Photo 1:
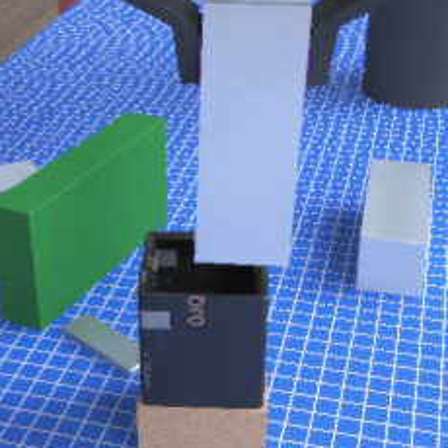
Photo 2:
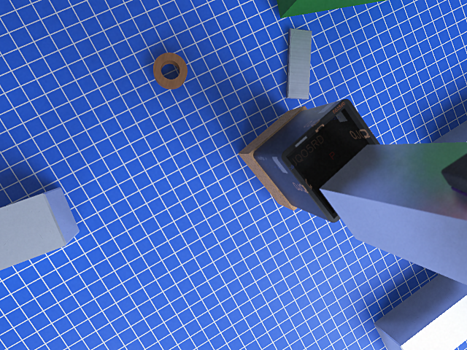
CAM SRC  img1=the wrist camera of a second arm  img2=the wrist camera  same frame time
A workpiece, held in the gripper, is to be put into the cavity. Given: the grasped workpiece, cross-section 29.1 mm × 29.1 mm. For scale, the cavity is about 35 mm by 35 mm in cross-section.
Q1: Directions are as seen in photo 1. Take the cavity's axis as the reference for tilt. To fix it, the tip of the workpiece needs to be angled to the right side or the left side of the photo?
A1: It needs to be angled to the right side.

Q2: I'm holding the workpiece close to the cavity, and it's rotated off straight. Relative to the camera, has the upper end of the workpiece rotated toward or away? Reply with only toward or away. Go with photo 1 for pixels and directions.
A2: away

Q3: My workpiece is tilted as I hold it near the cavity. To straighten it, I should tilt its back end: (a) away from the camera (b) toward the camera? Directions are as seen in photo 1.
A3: b

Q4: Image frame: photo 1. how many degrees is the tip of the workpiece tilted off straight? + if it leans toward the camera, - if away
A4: +2°

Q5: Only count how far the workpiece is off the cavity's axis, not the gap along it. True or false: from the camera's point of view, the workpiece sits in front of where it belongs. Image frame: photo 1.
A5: True

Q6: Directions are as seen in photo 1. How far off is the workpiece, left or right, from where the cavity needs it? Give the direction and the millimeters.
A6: 12 mm right
